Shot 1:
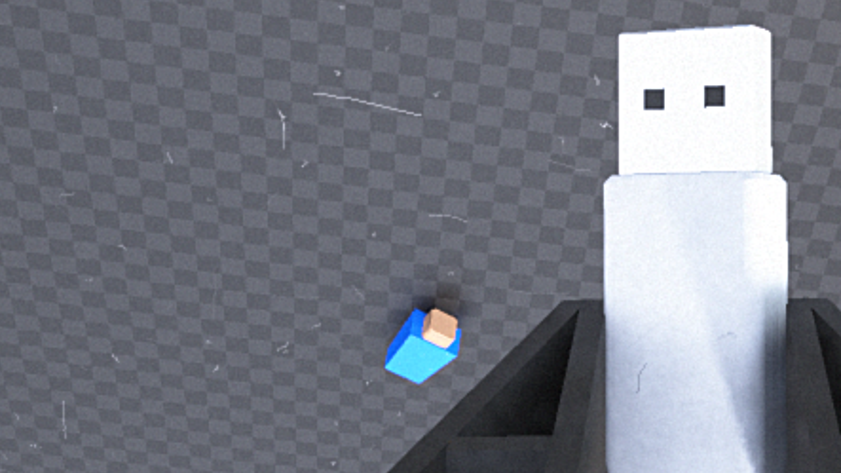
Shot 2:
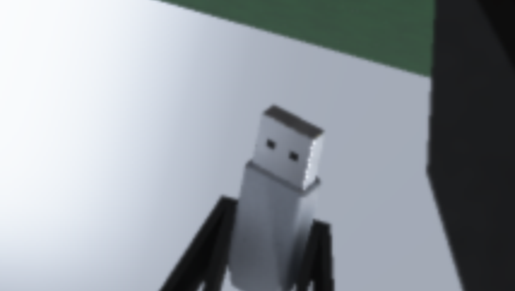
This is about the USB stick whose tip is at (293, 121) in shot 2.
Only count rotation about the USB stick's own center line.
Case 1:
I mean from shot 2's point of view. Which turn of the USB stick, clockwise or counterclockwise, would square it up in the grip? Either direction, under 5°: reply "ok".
Counterclockwise
